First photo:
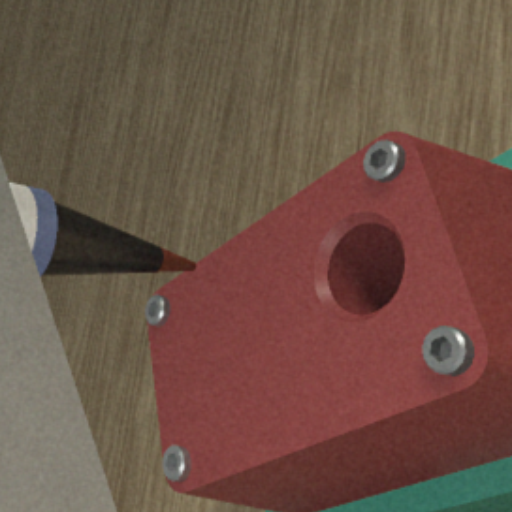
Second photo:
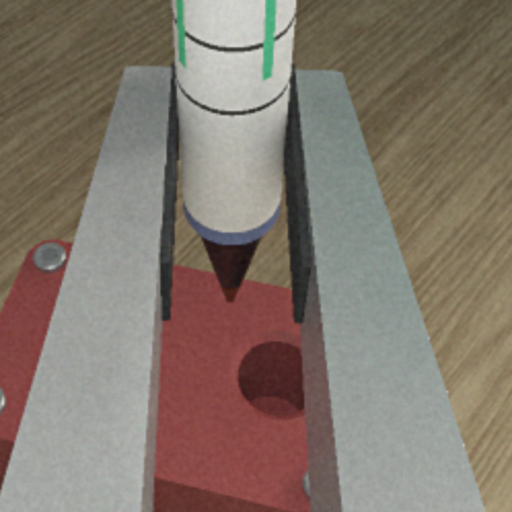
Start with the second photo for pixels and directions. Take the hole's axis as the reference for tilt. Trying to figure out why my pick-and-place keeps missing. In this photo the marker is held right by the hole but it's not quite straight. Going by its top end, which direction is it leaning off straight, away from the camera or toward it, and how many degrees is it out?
Toward the camera, 4.4°
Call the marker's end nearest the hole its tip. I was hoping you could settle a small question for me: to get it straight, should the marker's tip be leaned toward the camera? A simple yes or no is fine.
Yes
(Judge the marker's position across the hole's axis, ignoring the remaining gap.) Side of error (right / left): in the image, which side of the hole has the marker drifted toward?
Left
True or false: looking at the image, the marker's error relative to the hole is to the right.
False
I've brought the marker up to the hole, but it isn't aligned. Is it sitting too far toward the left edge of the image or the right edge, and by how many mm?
The left edge, 10.0 mm
